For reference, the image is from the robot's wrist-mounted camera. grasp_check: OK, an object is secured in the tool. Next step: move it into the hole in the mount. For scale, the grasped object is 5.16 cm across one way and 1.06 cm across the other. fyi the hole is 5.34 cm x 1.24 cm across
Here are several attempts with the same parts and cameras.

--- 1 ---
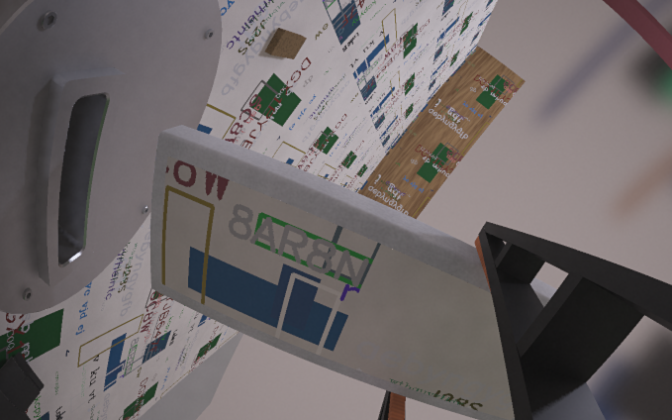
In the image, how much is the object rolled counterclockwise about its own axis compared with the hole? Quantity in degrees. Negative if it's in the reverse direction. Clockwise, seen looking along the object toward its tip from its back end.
3.0
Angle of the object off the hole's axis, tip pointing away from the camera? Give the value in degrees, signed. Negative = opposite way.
7.5
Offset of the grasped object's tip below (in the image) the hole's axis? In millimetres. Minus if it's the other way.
-8.0
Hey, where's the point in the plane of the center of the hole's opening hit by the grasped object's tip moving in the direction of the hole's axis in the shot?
[105, 174]

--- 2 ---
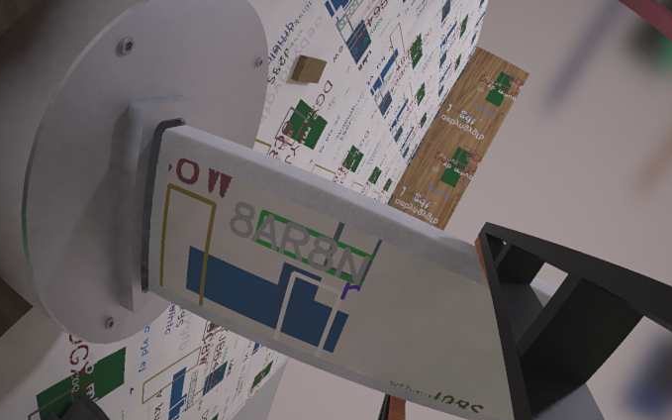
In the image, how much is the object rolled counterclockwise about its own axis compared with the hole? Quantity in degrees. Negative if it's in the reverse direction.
0.0
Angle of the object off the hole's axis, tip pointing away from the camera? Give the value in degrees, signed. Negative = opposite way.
0.0
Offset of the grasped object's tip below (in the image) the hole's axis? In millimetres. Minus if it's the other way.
0.0
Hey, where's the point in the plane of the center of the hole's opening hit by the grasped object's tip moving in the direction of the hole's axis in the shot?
[157, 211]

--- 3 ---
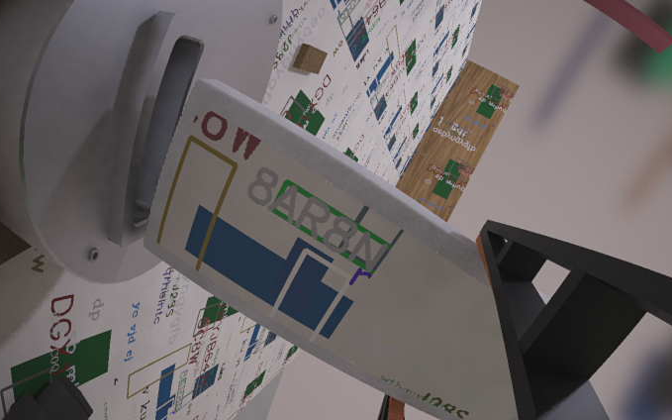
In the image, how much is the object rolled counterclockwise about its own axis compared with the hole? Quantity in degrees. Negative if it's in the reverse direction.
2.1
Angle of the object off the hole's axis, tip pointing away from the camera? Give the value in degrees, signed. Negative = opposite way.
-2.8
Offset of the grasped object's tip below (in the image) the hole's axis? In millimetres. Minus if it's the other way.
7.2
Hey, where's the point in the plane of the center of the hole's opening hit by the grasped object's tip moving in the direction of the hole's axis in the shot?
[155, 159]
